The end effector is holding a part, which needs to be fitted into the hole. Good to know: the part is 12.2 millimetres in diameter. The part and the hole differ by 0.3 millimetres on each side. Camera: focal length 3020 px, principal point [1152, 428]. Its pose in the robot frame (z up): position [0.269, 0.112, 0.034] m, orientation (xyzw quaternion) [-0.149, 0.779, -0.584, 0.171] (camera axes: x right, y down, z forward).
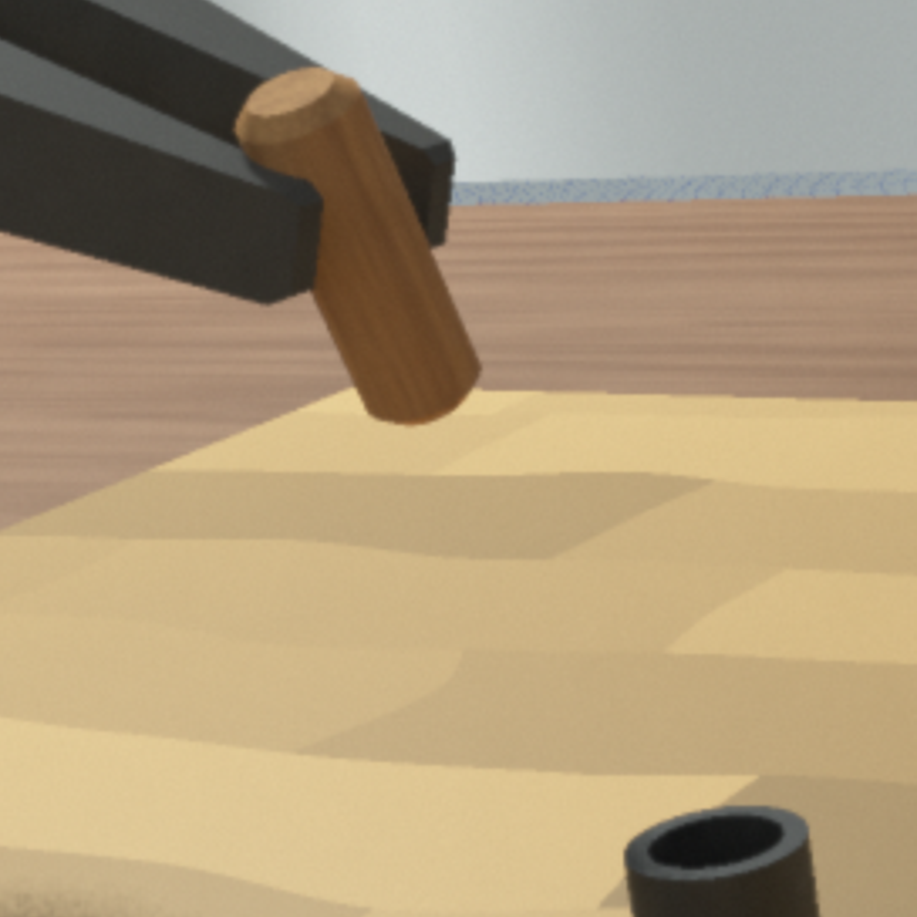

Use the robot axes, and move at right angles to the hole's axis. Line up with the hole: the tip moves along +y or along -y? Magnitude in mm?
+y, 17 mm
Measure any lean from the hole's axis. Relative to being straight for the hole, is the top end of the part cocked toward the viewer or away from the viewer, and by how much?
Toward the viewer, 18.3°
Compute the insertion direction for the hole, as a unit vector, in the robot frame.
[0.00, 0.00, -1.00]
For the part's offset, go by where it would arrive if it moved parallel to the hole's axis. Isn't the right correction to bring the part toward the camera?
Yes
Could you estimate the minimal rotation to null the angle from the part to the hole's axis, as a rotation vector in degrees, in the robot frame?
[22, 2, 0]
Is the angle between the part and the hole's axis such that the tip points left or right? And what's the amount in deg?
Right, 12.3°
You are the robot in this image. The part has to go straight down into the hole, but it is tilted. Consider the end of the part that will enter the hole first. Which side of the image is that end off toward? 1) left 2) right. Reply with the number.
2
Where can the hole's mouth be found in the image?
[716, 841]
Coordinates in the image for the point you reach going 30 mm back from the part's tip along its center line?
[315, 148]
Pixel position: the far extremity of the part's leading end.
[424, 380]
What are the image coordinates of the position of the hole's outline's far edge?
[710, 817]
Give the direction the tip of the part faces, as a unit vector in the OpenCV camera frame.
[0.22, 0.79, 0.57]
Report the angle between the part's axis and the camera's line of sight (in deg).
60.2°
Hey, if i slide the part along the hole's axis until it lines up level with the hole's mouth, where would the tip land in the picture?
[484, 739]
